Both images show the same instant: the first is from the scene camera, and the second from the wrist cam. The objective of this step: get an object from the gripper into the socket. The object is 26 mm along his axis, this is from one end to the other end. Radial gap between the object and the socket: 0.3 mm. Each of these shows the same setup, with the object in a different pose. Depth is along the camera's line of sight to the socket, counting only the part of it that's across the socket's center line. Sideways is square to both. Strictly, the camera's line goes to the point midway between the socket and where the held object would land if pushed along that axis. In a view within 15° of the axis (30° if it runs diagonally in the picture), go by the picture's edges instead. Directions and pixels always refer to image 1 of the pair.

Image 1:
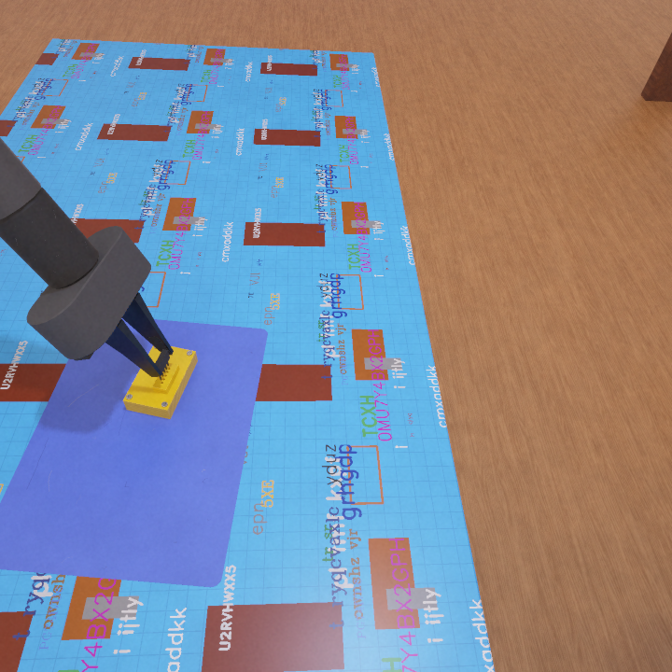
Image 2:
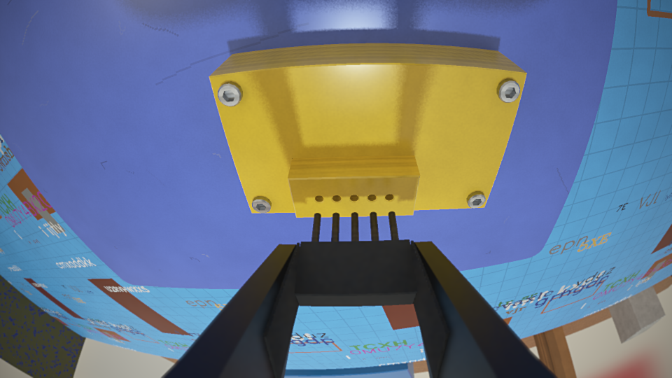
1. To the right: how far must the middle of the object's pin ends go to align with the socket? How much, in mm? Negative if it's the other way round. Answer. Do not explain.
0
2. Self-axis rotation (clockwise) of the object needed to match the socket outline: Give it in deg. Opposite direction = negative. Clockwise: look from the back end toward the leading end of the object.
0
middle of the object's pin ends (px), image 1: (164, 372)
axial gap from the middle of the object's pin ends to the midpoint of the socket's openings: 6 mm

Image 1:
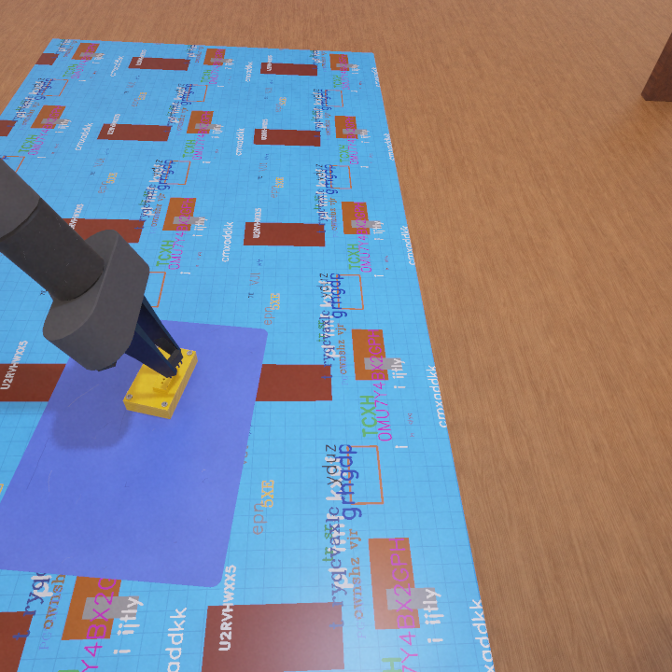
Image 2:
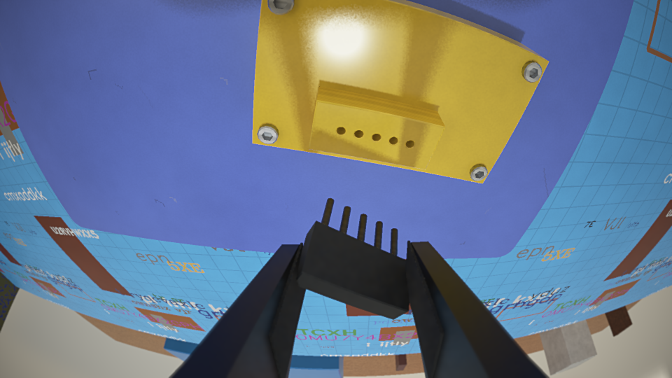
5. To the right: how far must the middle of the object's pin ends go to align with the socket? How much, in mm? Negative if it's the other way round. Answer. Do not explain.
-13
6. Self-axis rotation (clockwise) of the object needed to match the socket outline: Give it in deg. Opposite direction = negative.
-15
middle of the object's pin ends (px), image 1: (176, 370)
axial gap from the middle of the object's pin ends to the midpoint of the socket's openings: 16 mm
